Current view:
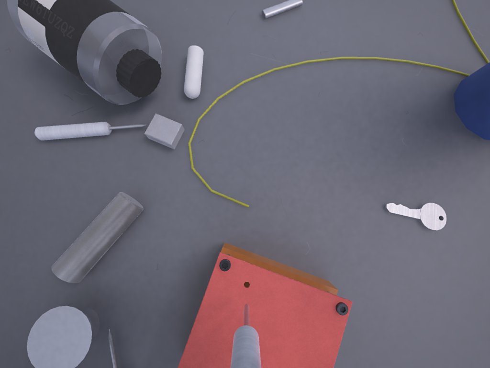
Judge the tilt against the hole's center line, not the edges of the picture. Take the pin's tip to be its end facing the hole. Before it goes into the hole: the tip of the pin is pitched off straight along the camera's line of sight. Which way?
Toward the lens
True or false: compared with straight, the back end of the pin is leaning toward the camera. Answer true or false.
false
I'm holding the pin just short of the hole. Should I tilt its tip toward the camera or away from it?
Away from the camera.
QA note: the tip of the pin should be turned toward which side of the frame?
Left
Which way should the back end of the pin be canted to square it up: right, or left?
It should be canted right.
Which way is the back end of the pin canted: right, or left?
It's canted left.
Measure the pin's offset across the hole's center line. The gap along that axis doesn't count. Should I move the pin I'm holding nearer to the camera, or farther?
I should move it nearer.
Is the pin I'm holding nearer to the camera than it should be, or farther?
It's farther than it should be.
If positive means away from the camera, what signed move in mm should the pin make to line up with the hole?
-6.6 mm
